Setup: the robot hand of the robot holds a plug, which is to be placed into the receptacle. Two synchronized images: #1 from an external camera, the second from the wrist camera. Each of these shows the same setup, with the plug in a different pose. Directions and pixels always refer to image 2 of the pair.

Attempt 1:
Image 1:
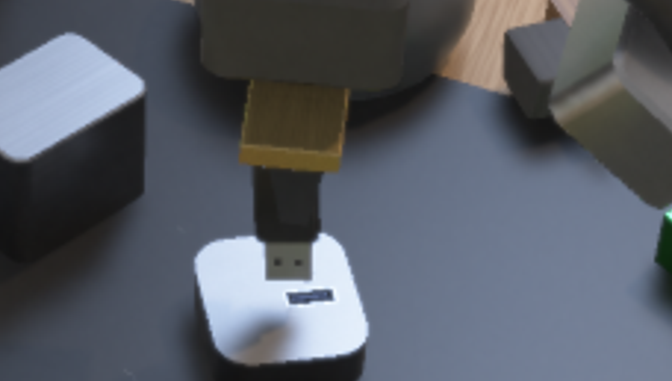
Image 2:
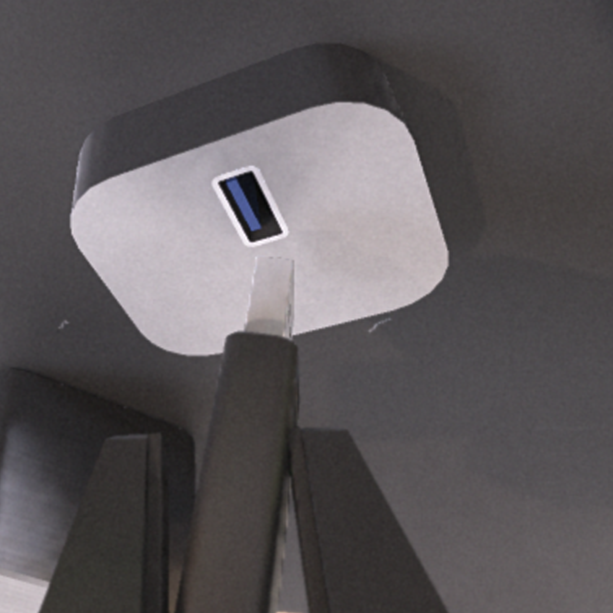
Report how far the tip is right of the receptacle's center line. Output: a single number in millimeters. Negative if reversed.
2
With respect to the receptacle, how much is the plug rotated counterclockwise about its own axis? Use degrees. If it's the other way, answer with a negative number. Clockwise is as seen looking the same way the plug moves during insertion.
-17
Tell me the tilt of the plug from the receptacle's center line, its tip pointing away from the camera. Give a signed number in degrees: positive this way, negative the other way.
-5
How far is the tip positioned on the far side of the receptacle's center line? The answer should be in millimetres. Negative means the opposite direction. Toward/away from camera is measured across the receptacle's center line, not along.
6
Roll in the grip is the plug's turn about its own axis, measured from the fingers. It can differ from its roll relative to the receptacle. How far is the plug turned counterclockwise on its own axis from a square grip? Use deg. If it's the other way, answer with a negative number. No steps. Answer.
1
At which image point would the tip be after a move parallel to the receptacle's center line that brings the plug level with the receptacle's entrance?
(269, 237)

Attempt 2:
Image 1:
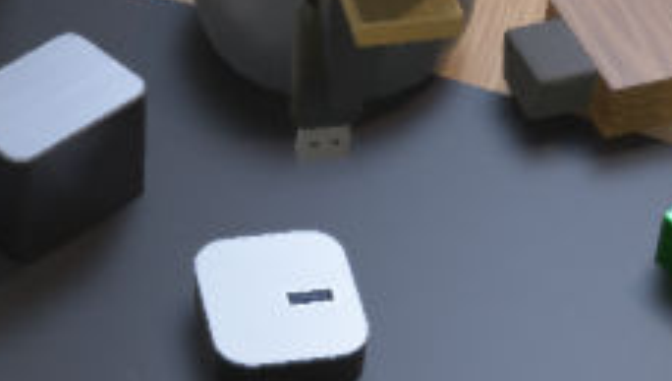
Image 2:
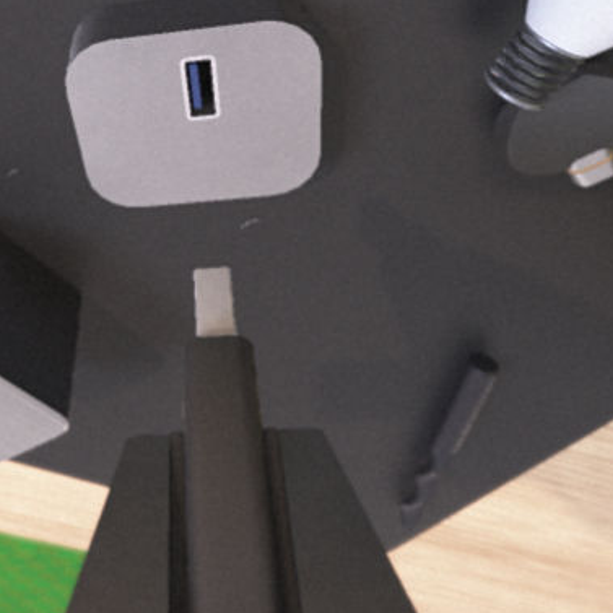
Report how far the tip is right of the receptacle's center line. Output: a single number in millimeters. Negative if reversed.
0
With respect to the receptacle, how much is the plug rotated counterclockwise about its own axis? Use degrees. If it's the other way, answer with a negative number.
0
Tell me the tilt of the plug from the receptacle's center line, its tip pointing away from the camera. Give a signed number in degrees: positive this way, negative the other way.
0
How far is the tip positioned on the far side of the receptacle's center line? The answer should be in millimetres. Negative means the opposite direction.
0
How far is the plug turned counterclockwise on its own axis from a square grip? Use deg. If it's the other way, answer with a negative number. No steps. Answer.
0
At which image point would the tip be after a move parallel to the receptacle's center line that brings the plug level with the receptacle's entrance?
(200, 88)

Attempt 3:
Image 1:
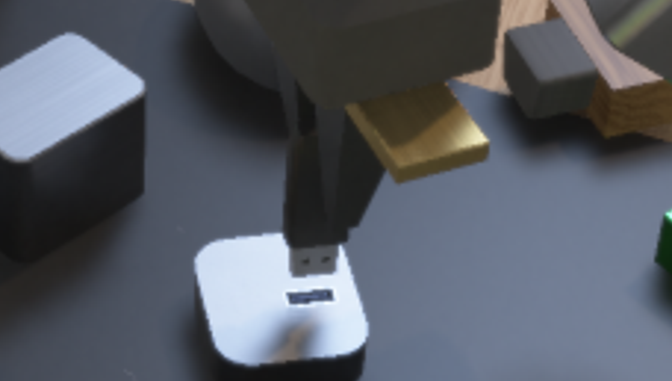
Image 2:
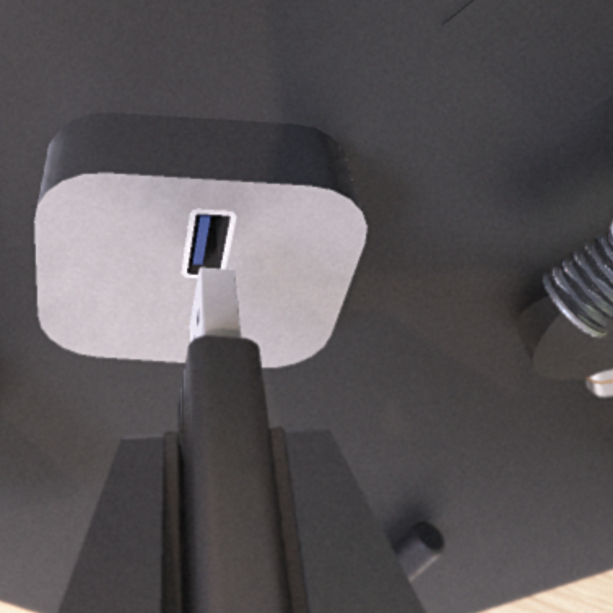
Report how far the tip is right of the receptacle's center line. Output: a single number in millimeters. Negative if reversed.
0
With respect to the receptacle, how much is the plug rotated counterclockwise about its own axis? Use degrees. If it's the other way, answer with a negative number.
0
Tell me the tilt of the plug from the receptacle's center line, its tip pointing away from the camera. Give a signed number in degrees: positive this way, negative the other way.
0
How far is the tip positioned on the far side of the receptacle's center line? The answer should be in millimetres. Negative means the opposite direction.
0
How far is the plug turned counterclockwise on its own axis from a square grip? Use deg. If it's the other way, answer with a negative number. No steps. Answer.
-12
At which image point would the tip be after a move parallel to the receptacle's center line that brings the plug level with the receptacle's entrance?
(207, 245)
